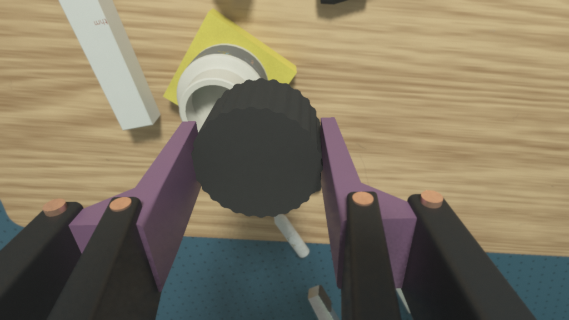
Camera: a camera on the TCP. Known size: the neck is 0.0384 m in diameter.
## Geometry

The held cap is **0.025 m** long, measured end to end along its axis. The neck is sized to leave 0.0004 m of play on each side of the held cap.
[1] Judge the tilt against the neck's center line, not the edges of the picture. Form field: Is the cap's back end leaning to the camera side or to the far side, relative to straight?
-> The back end leans 2° to the far side.
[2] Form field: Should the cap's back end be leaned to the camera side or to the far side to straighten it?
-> The back end should be leaned 2° to the camera side.
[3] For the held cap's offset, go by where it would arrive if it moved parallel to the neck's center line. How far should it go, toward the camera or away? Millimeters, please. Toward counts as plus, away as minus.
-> -19.5 mm
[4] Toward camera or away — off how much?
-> 19.5 mm toward the camera.
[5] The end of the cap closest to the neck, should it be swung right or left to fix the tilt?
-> It should be swung left.
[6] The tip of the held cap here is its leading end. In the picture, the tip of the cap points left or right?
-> right
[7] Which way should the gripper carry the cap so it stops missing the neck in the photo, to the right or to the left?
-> It should carry it to the left.
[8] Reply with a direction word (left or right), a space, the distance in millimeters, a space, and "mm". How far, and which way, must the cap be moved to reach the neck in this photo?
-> left 23.1 mm
